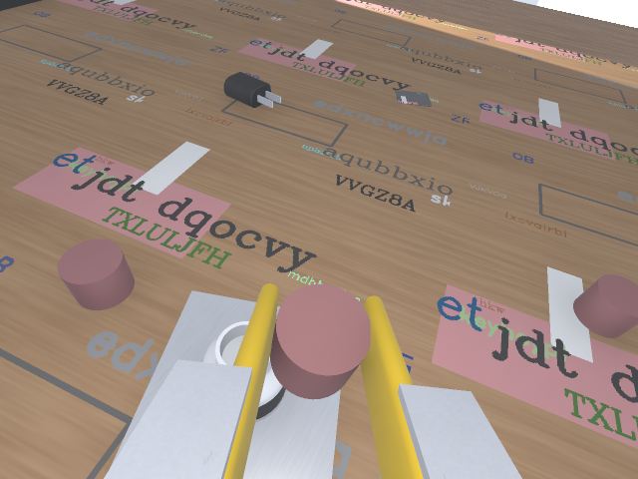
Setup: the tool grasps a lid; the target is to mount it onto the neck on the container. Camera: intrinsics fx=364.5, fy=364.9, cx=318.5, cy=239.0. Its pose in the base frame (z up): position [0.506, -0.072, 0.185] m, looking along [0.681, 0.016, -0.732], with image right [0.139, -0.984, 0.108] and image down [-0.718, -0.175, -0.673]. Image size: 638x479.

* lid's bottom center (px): (311, 355)
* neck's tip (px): (244, 346)
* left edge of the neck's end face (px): (215, 345)
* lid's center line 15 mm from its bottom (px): (319, 338)
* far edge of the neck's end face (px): (247, 321)
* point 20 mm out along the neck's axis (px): (242, 320)
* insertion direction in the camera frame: [-0.11, 0.67, 0.73]
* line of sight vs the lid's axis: 23°
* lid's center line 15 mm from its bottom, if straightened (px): (316, 335)
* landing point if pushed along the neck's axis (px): (308, 371)

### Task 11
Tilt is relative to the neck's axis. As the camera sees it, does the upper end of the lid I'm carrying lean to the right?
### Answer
Yes

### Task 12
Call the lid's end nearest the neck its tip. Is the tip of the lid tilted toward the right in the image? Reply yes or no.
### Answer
no

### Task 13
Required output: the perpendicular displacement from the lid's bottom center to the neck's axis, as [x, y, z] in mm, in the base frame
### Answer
[5.4, 27.0, 0.0]

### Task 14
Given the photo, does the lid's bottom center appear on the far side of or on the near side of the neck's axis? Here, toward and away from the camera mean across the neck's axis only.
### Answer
near side

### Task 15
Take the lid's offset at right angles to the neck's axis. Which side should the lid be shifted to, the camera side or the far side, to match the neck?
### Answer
The far side, 9.9 mm.

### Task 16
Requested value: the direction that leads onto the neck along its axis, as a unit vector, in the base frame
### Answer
[0.00, 0.00, -1.00]

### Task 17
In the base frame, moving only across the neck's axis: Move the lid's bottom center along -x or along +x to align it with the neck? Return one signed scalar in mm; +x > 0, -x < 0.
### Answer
+5.4

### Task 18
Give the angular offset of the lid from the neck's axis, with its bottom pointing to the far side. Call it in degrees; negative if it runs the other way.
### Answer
+4

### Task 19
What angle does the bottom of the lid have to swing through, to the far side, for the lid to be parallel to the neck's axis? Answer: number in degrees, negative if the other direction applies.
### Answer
-4

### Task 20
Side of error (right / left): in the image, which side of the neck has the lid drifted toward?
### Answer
Right

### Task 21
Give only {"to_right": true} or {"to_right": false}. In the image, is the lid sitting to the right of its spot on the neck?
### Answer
{"to_right": true}

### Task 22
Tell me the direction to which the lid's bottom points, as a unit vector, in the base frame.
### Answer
[0.06, 0.08, -1.00]
